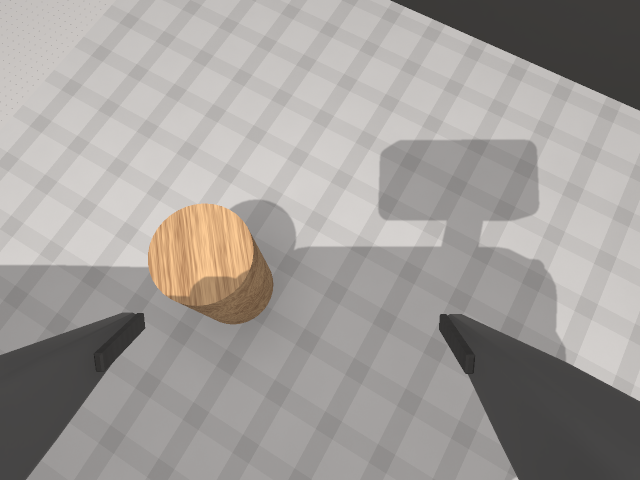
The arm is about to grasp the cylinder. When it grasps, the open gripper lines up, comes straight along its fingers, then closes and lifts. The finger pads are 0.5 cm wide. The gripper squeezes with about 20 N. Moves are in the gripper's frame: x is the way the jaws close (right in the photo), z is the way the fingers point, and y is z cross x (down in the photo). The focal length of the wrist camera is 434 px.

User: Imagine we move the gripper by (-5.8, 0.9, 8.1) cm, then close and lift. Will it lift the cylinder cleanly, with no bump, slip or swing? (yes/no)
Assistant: yes

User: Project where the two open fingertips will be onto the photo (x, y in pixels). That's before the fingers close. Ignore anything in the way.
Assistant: (95, 268) and (274, 269)

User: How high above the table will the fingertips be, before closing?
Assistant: 6.4 cm

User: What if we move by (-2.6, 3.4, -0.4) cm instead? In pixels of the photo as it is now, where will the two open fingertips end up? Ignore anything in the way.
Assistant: (66, 426) and (350, 428)

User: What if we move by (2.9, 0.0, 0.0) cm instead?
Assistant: (239, 320) and (535, 321)
